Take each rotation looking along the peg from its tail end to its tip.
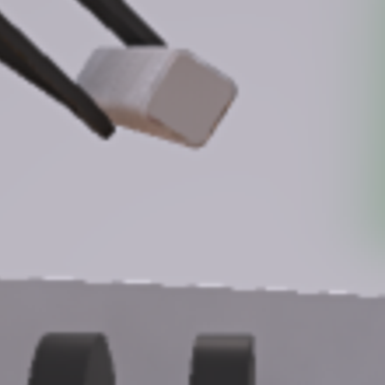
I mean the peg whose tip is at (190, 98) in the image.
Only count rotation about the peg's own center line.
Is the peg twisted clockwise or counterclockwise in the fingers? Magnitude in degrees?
clockwise, 14°
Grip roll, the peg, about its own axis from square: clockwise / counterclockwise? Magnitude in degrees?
clockwise, 14°
